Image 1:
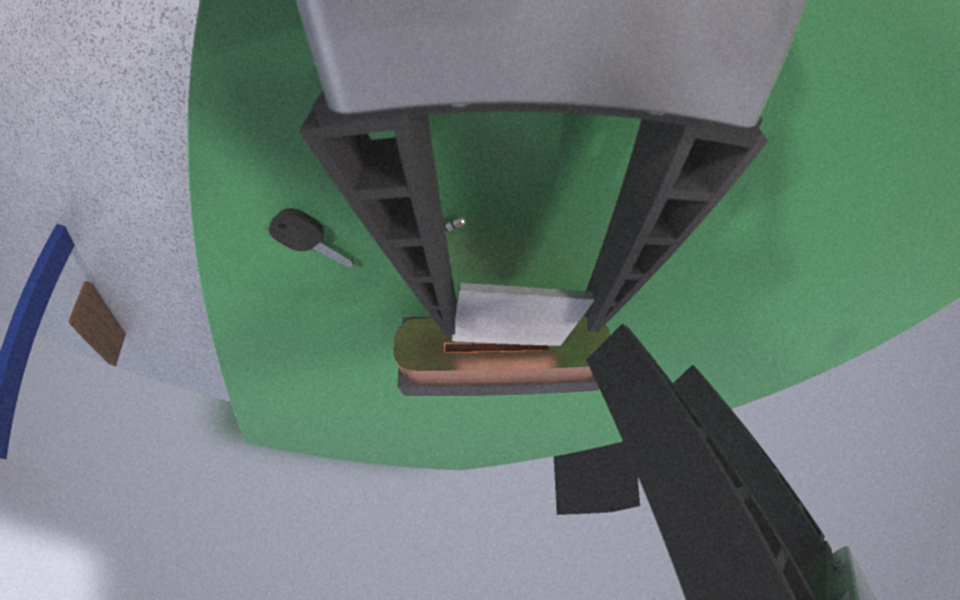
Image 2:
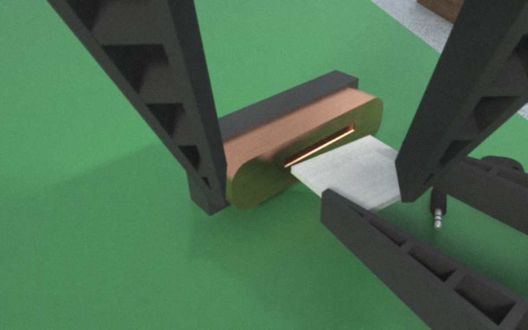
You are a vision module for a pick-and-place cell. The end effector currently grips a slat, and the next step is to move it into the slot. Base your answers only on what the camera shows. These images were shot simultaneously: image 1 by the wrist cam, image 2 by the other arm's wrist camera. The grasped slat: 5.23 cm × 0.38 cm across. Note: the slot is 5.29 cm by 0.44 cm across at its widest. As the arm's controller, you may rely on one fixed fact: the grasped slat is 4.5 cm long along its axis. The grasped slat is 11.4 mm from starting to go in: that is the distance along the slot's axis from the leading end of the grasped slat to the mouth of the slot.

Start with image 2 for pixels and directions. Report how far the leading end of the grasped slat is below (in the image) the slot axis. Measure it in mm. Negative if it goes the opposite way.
1.8
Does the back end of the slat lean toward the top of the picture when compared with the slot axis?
No
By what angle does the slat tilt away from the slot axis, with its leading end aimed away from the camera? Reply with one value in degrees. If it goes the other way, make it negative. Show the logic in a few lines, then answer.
If it were straight, the slat would be seen about 57° from end-on
It's seen about 52° from end-on
Its back end leans 57 - 52 = 5° nearer to the camera, so its leading end points further from the camera
Final answer: 5
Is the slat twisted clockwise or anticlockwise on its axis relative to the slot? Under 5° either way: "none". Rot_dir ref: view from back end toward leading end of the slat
none
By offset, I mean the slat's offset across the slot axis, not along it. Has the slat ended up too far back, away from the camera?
No
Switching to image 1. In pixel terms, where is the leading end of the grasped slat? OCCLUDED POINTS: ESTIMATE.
(507, 340)
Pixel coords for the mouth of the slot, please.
(497, 346)
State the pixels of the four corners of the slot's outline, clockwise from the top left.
(445, 343), (548, 341), (549, 349), (444, 351)
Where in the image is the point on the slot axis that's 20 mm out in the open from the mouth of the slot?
(498, 329)
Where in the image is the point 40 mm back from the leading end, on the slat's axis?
(526, 297)
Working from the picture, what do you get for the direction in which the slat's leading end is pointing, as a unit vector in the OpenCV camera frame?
[-0.12, 0.50, 0.86]
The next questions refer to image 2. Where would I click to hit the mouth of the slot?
(321, 143)
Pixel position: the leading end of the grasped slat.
(332, 152)
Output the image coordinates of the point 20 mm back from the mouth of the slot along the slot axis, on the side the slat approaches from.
(350, 158)
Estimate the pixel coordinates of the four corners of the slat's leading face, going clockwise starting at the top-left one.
(290, 166), (369, 134), (368, 140), (290, 172)
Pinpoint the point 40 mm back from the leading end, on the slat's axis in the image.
(389, 192)
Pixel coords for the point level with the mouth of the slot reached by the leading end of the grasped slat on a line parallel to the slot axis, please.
(316, 144)
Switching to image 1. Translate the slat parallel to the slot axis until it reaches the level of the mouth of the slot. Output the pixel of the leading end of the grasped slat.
(506, 349)
